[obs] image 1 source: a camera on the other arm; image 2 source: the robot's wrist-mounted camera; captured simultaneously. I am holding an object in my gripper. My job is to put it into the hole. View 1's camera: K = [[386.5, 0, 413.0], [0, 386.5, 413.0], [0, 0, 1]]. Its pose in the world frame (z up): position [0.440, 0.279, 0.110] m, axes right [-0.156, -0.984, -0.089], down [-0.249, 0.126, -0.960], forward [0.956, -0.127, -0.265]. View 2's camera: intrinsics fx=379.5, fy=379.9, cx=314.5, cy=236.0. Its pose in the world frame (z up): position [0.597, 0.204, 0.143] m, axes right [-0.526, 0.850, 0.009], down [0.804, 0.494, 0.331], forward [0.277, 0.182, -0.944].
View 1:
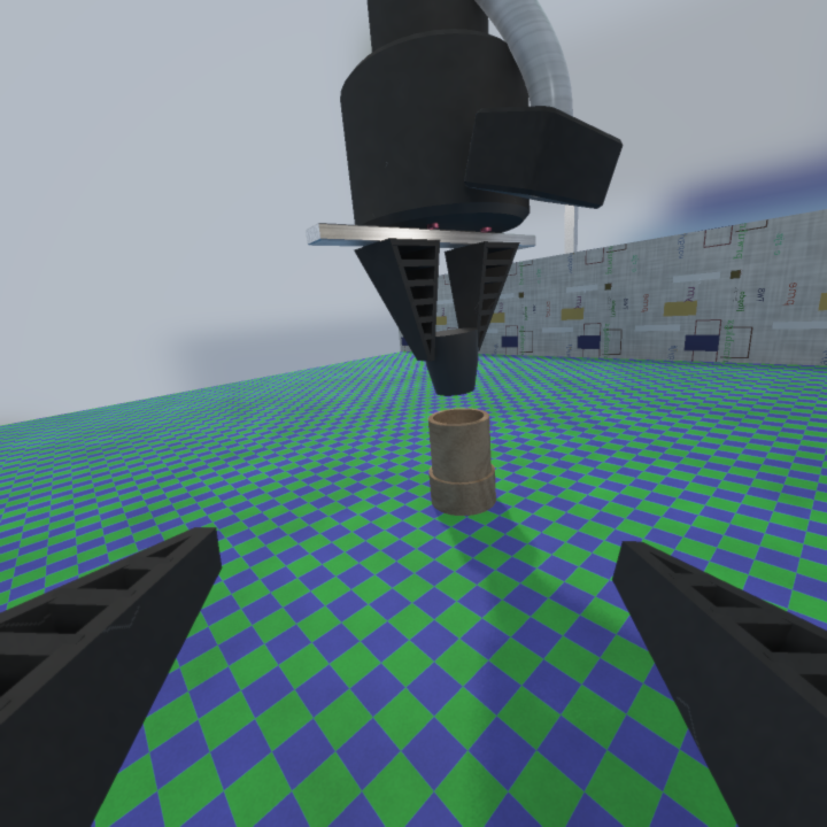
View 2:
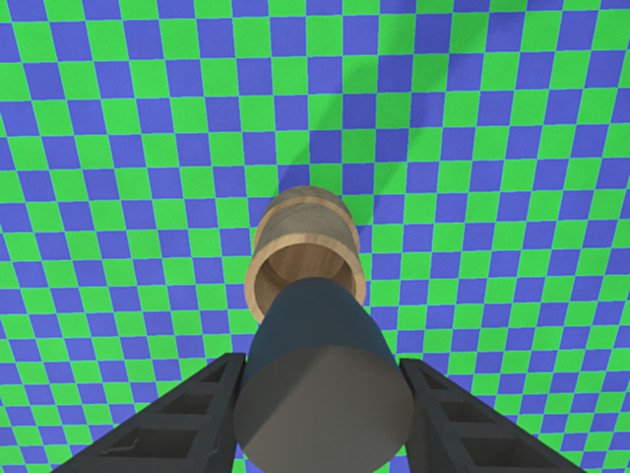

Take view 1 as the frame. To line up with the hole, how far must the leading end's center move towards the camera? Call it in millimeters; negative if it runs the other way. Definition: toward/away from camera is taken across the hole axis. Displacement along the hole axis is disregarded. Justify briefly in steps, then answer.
View 1: leading end at (455, 390), hole at (458, 416)
View 2: leading end at (313, 316), hole at (305, 290)
Let g be the gap along the axis, d the offset away from view 1's camera, and s the offset to the right in view 1
s ≈ -0.9 mm
In view 1 it looks 13.6 mm out along the axis: 0.96 g + 0.28 d = 13.6
In view 2 it looks 2.2 mm across the axis (right is positive): -0.69 d - 0.72 s = 2.2
Solving: g = 14.8 mm, d = -2.2 mm
So: -2.2
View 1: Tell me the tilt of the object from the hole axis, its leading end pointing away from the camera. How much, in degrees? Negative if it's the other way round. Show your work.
If it were straight, the object would be seen about 78° from end-on
It's seen about 76° from end-on
Its back end leans 78 - 76 = 2° nearer to the camera, so its leading end points further from the camera
So: +2
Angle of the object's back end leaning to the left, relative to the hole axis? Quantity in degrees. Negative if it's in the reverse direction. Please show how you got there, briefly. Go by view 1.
Leading end at (455, 390)
30 mm back along its center line: (449, 334)
If it were straight, that would be at (451, 333)
The difference has a component of 2.6 px to the left
At about 1.96 px/mm, that's 2.6 / 1.96 = 1.3 mm
Its back end leans asin(1.3 / 30) = 2° that way, so its leading end points to the right
So: +2
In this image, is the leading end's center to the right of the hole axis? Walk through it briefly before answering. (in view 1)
Leading end at (455, 390), hole at (458, 416)
Gap along the axis ≈ 14.9 mm
Pushed straight in, it lands at (456, 417)
Its miss has a component of 1.6 px to the left
Scale that way ≈ 1.84 px/mm
Offset = 1.6 / 1.84 = 0.9 mm
So: no
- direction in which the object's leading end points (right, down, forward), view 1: [0.13, 0.95, 0.29]
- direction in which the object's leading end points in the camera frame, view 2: [-0.06, -0.34, 0.94]
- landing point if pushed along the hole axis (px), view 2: (313, 287)
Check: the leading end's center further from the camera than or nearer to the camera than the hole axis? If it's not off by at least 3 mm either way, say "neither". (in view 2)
neither
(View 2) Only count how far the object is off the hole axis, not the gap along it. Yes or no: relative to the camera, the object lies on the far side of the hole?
No
